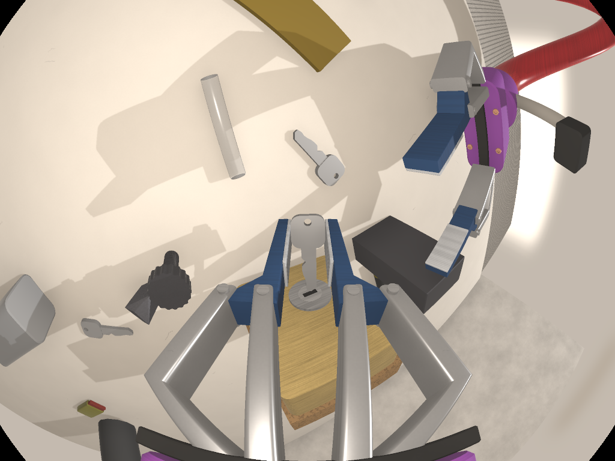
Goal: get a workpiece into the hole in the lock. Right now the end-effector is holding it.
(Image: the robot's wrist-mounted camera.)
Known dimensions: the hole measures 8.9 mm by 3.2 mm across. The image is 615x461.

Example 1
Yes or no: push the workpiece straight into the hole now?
No. Swing the workpiece's rear end 3° left and 10° to the near side, pivoting on its tip. Roll it 27° counterclockwise, as seen from its rear end. Then guide it straight in.

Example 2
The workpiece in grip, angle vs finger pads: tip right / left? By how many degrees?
Right, 2°
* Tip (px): (309, 289)
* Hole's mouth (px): (310, 293)
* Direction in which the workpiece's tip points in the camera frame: [0.03, 0.95, 0.32]
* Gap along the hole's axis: 3 mm
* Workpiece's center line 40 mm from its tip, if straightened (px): (303, 232)
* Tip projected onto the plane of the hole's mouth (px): (309, 292)
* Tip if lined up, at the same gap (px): (309, 290)
